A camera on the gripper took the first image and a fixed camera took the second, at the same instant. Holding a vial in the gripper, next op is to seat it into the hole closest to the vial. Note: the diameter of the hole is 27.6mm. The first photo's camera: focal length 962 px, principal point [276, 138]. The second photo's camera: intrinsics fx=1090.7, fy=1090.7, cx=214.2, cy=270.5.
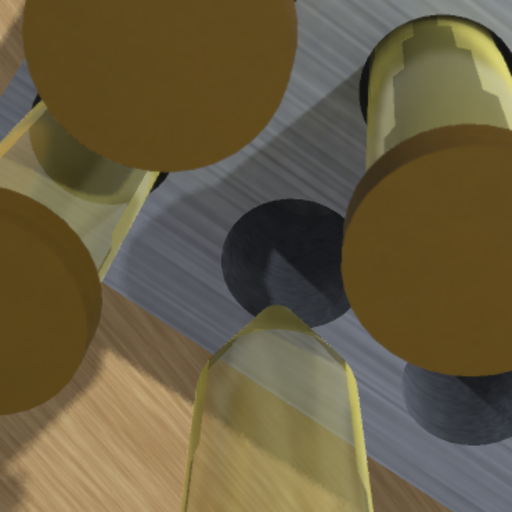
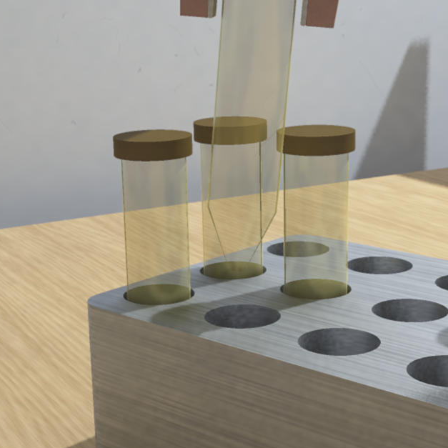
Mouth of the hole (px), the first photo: [294, 265]
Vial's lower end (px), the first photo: [276, 320]
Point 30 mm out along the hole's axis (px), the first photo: [278, 357]
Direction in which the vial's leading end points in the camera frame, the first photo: [0.00, -0.36, 0.93]
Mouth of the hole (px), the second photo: [242, 316]
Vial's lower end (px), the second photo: [237, 268]
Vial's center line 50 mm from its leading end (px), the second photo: [248, 128]
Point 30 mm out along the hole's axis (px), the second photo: [241, 235]
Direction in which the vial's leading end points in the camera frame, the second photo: [-0.07, 0.96, 0.28]
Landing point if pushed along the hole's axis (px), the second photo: [238, 316]
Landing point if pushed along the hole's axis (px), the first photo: [286, 269]
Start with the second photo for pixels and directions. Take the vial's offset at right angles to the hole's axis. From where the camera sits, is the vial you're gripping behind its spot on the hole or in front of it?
In front
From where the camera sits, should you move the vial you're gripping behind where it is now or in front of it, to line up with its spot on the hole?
Behind
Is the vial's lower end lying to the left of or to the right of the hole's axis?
Left
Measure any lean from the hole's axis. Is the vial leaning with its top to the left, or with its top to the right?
Top to the right
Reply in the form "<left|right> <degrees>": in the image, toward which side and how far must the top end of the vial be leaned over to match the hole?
left 6
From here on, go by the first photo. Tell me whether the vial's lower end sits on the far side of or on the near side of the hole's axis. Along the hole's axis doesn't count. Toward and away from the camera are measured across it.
Far side
